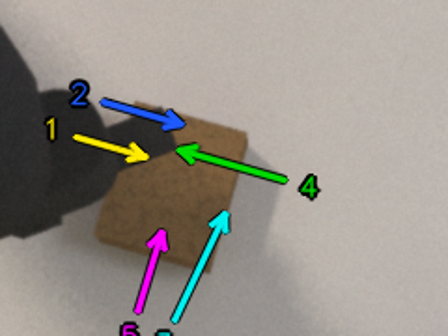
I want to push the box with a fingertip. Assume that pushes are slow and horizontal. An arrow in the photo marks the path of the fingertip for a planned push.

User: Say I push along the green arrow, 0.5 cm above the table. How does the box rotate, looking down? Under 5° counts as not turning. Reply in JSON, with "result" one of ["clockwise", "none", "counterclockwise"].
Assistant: {"result": "counterclockwise"}

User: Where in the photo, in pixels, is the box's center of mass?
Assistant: [172, 188]

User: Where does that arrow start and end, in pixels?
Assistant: From [284, 180] to [179, 150]
